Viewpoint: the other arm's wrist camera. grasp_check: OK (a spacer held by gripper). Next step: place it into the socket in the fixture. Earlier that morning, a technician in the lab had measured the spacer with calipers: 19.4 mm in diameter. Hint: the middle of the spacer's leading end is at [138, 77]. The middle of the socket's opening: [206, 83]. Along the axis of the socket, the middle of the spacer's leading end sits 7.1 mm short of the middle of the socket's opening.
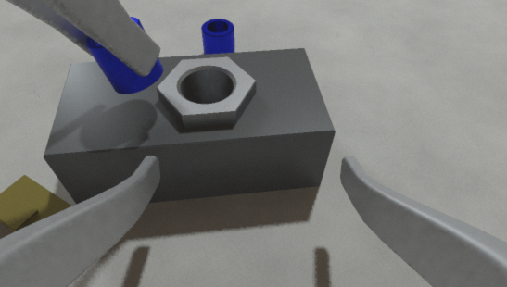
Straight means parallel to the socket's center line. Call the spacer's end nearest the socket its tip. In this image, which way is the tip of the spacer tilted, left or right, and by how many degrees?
Right, 13 degrees

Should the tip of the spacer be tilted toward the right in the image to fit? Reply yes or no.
no

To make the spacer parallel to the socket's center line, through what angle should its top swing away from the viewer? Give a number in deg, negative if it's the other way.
-8

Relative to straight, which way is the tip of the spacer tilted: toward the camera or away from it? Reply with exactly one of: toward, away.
toward

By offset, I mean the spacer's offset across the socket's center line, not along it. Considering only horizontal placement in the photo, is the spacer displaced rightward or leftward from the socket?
It's displaced leftward.

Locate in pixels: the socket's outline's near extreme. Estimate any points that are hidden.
[211, 101]

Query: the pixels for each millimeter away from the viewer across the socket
1.7

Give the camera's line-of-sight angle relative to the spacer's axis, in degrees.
64

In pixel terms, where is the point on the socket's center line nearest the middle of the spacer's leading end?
[205, 68]

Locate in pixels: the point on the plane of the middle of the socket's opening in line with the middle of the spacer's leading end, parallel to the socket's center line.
[143, 92]
